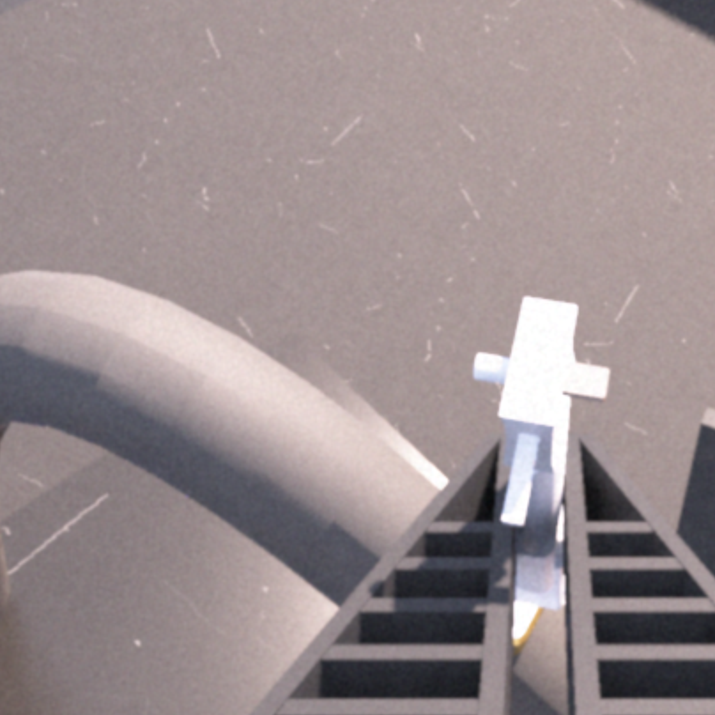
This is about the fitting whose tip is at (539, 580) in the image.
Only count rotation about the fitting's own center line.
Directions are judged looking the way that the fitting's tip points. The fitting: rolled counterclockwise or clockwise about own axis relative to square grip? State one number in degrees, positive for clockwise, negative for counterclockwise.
10
